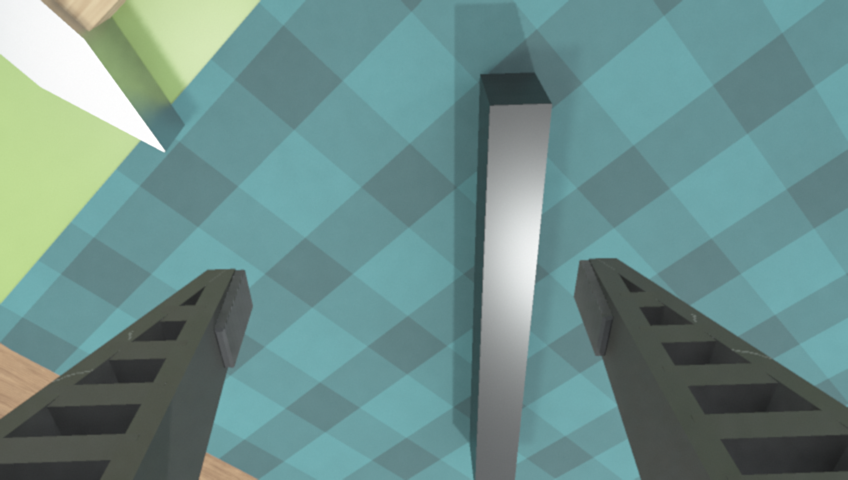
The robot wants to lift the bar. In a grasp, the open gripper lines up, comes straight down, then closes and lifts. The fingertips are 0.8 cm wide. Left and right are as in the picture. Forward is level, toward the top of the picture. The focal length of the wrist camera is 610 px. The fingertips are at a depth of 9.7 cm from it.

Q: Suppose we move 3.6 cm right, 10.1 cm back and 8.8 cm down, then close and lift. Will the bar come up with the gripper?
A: No

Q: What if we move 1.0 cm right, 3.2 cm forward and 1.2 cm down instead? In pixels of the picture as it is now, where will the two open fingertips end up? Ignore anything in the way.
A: (297, 61) and (650, 53)

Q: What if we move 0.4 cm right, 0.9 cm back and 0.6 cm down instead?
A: (286, 307) and (581, 298)

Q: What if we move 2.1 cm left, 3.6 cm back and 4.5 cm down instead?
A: (226, 289) and (432, 283)
